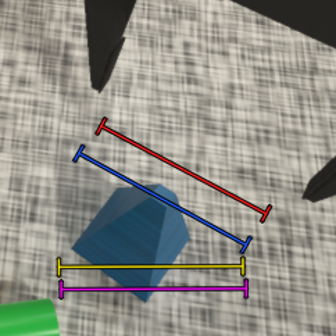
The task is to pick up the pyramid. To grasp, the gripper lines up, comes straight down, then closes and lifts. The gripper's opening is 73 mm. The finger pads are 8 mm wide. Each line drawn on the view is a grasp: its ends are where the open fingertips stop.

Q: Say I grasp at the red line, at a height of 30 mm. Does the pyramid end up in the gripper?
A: No.
